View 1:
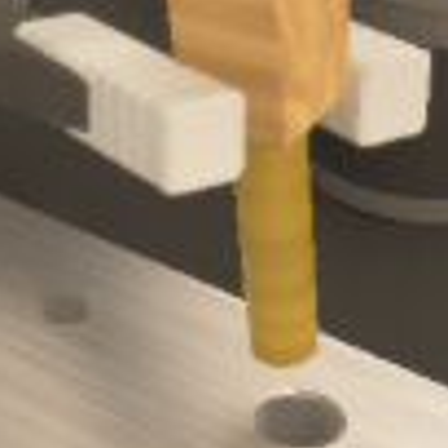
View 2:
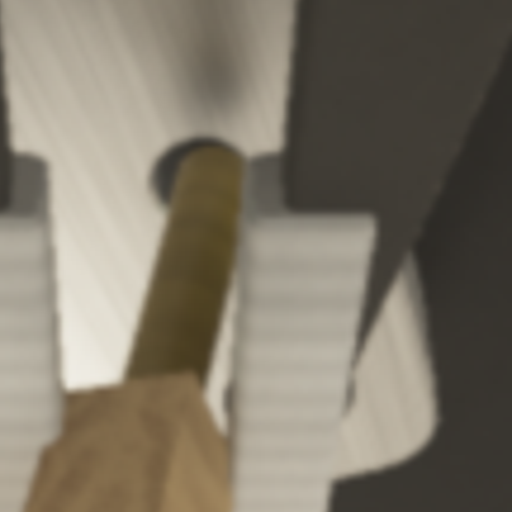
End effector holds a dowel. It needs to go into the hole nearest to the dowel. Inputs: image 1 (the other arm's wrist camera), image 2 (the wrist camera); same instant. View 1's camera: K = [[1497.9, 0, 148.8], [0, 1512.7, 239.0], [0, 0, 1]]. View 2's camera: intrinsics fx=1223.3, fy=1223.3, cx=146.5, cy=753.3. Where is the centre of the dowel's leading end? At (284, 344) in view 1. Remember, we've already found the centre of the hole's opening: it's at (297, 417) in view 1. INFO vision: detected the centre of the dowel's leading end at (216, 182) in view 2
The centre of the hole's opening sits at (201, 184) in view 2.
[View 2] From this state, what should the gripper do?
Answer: Swing the dowel's tail end 12° right, pivoting on its tip. Move the dowel 1.5 mm left and 4.8 mm away from the camera. Then push it straight in.
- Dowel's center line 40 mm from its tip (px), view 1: (259, 11)
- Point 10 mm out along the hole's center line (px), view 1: (307, 338)
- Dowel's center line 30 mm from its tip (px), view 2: (152, 428)
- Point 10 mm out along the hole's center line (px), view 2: (203, 255)
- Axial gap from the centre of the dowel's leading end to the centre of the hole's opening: 5.9 mm
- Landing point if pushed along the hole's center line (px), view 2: (215, 139)
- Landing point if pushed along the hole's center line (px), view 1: (278, 390)
